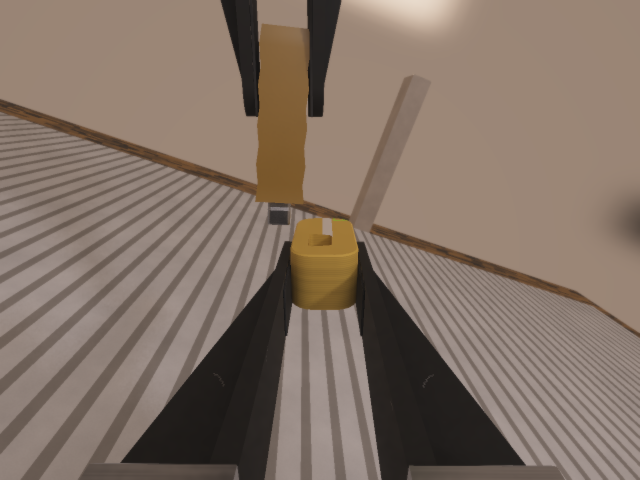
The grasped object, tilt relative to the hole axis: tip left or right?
left
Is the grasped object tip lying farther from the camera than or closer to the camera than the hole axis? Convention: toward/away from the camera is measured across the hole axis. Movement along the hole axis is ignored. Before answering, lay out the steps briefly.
Tip at [278, 223], hole at [320, 239]
Gap along the axis ≈ 6.7 mm
Pushed straight in, it lands at [279, 246]
Its miss has a component of 6.3 px closer to the camera
Scale that way ≈ 1.14 px/mm
Offset = 6.3 / 1.14 = 5.5 mm
So: closer
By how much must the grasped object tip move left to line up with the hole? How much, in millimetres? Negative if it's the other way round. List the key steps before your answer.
Tip at [278, 223], hole at [320, 239]
Gap along the axis ≈ 6.7 mm
Pushed straight in, it lands at [279, 246]
Its miss has a component of 40.8 px left
Scale that way ≈ 3.54 px/mm
Offset = 40.8 / 3.54 = 11.5 mm
So: -11.5
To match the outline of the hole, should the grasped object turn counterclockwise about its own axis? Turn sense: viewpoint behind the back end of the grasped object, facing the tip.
no
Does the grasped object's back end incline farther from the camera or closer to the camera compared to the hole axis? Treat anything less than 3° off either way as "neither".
farther
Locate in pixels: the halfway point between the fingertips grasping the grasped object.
[284, 116]
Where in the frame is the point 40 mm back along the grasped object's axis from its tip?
[284, 64]
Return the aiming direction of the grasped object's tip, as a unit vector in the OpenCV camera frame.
[-0.06, 0.99, 0.16]
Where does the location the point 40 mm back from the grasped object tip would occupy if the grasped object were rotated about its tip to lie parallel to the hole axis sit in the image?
[272, 56]
